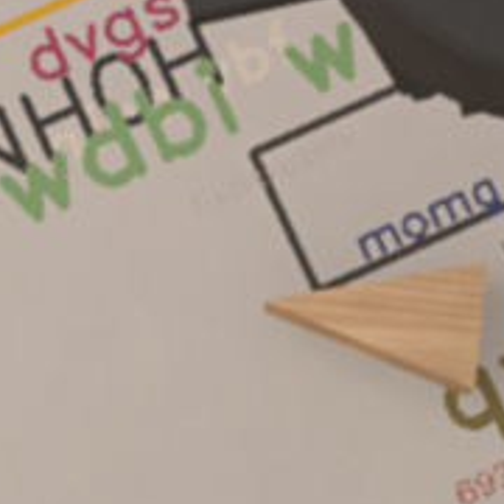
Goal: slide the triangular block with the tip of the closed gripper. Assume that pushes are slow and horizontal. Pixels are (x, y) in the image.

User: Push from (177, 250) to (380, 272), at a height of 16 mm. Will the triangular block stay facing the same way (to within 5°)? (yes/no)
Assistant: yes
